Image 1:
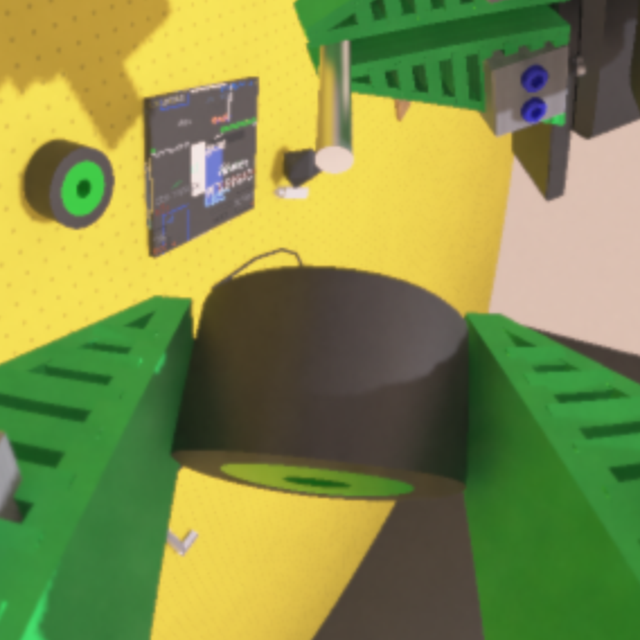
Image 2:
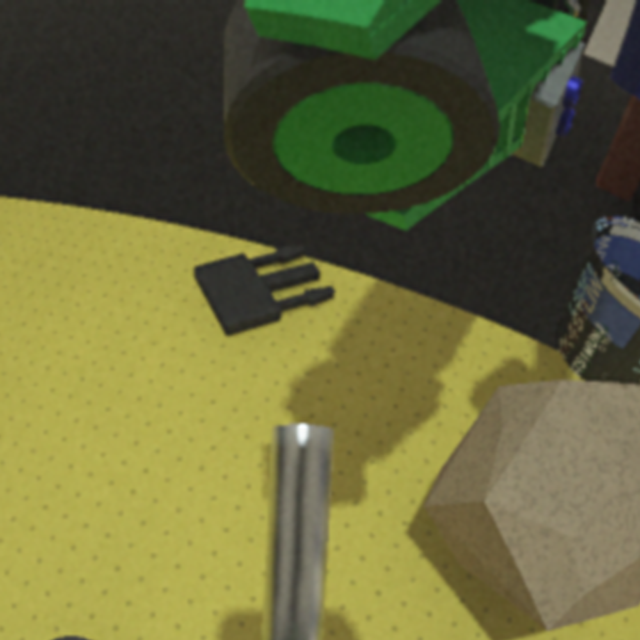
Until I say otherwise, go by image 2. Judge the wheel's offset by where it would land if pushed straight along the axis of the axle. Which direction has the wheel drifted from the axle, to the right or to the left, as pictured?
It has drifted to the right.
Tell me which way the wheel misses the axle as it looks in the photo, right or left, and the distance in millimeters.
Right, 5.4 millimeters
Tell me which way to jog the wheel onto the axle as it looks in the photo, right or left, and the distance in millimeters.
Left, 5.4 millimeters
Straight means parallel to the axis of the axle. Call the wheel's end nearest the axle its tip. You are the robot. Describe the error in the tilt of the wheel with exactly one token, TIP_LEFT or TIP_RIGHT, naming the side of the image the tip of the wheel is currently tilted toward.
TIP_RIGHT
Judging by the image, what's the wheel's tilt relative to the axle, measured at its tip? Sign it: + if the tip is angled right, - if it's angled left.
4°
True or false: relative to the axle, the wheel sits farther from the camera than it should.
False
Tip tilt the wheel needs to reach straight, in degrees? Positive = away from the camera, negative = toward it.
+5°
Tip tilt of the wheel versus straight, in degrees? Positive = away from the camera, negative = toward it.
-5°
